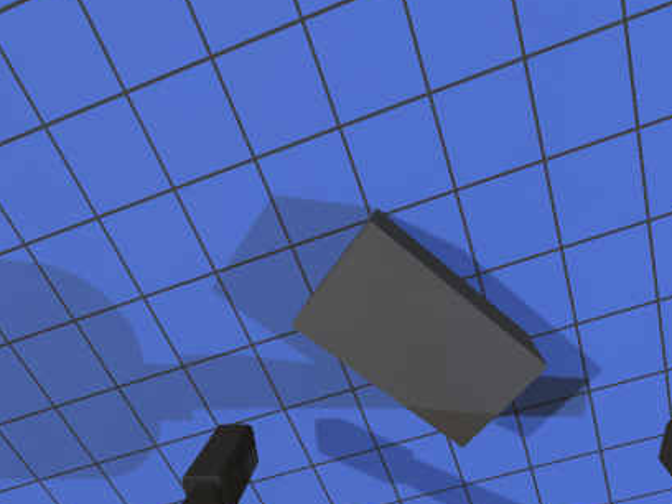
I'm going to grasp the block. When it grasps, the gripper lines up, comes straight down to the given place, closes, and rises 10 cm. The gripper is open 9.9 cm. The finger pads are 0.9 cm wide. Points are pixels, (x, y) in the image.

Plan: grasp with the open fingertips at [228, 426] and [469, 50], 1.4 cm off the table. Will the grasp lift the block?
Yes.
